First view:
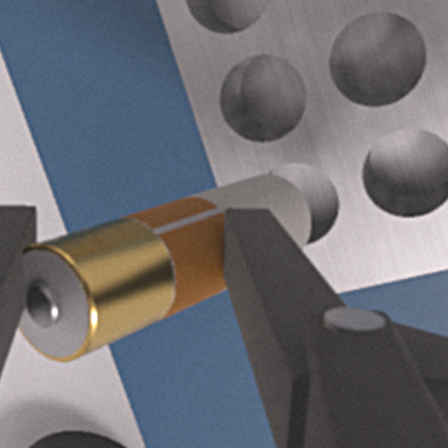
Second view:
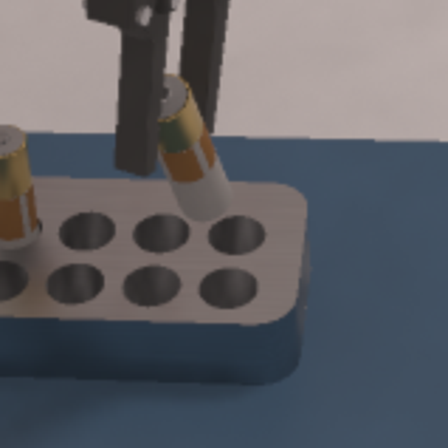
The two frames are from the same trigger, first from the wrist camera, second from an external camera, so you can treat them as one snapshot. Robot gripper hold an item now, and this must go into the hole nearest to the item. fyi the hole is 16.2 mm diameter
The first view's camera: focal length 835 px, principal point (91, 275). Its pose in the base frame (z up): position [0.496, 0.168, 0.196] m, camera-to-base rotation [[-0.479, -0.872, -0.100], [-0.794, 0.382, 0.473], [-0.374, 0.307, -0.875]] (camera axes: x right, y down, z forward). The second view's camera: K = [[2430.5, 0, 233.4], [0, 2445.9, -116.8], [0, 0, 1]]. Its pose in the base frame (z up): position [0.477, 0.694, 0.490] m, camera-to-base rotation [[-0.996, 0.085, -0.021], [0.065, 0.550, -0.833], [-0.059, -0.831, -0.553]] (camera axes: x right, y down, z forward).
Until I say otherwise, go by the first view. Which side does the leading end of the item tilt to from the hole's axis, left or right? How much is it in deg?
Right, 20°
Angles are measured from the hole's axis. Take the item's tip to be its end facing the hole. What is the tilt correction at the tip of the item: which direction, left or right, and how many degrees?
Left, 20°
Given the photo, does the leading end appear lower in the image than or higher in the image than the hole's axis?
Higher
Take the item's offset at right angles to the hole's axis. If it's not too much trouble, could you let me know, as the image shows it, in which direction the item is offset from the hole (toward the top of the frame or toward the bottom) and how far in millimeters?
Toward the top of the frame, 4.9 mm
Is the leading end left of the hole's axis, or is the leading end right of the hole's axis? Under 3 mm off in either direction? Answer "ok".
ok
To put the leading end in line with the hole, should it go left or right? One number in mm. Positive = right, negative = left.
-0.5
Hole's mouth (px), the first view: (295, 205)
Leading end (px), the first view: (270, 218)
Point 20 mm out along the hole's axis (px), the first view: (276, 232)
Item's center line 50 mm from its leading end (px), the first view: (47, 304)
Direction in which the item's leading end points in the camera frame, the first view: [0.67, -0.25, 0.70]
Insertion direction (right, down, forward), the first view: [0.37, -0.31, 0.88]
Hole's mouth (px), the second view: (228, 288)
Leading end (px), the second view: (206, 198)
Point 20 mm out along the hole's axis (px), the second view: (223, 232)
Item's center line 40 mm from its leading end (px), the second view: (170, 118)
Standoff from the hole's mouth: 29.4 mm
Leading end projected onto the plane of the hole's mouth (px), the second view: (213, 282)
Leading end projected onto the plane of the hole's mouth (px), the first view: (300, 180)
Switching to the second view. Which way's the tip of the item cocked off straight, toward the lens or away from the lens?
Away
